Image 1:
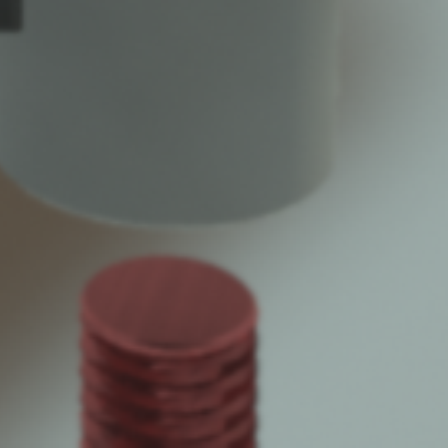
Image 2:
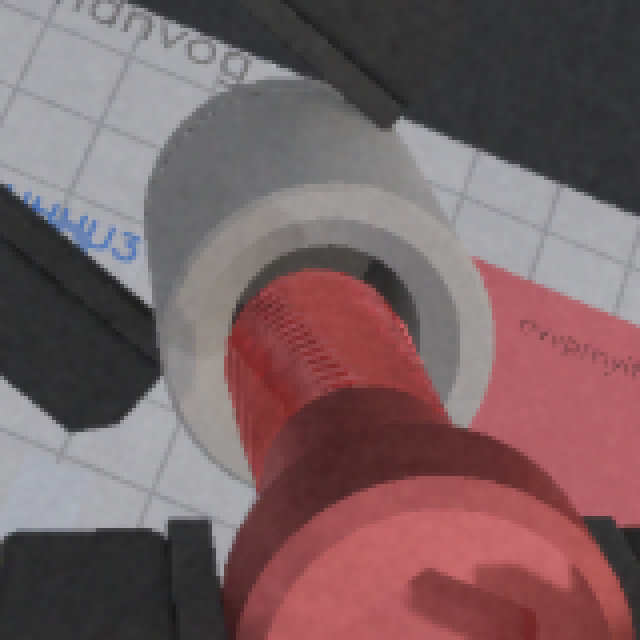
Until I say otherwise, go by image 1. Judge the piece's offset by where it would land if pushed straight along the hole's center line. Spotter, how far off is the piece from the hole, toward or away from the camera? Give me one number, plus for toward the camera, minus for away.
+2 mm

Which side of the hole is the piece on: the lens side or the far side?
the lens side

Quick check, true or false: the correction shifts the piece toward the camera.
False
